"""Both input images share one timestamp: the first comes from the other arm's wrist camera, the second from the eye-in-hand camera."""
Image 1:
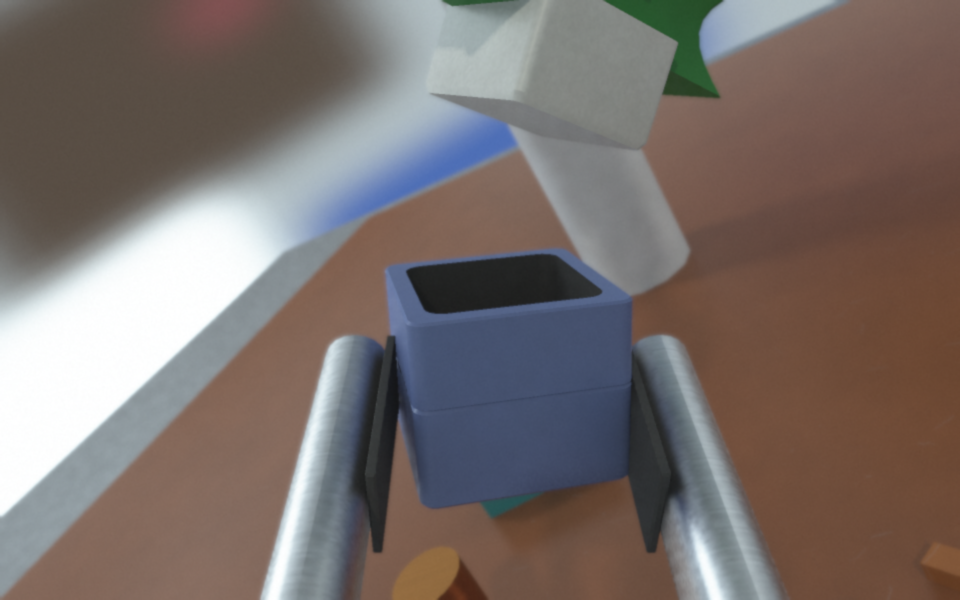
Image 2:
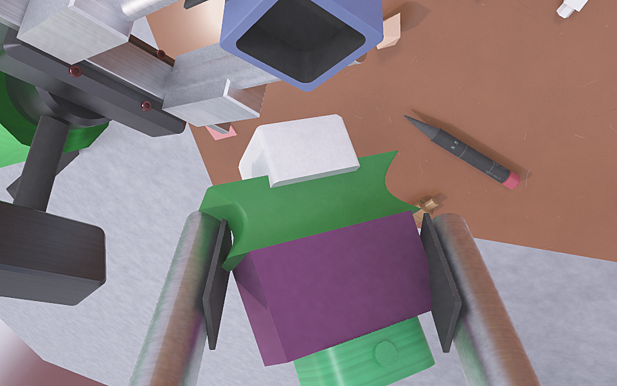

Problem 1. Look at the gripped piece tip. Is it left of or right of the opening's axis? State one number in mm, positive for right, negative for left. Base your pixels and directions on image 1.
+5.9

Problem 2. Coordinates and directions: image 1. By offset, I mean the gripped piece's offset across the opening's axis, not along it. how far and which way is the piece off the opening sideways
5.9 mm right

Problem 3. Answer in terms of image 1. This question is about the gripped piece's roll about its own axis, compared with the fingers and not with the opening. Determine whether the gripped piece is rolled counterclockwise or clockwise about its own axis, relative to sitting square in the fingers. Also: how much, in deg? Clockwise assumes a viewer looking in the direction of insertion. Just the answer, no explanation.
Clockwise, 19°

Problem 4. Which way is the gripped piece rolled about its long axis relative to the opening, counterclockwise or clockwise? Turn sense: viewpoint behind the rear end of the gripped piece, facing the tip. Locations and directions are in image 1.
Counterclockwise

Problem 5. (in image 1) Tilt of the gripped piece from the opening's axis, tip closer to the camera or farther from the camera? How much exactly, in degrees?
Closer, 12°

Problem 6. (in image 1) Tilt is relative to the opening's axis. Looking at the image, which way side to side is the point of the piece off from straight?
Left

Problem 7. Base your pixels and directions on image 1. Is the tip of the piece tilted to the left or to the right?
The tip is tilted to the left.

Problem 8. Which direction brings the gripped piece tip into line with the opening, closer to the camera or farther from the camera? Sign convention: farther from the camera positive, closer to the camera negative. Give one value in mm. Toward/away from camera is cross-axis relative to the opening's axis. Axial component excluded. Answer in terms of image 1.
+7.7
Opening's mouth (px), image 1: (497, 280)
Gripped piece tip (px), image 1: (531, 121)
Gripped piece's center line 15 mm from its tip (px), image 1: (561, 17)
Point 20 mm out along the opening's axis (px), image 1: (492, 157)
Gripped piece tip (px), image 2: (287, 139)
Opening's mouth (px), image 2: (299, 42)
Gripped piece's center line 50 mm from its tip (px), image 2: (347, 317)
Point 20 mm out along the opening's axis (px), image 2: (297, 102)
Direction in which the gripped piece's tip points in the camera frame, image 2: [-0.31, -0.92, 0.26]
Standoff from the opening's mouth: 25.9 mm
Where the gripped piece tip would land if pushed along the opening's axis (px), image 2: (291, 64)
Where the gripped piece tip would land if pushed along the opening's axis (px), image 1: (535, 293)
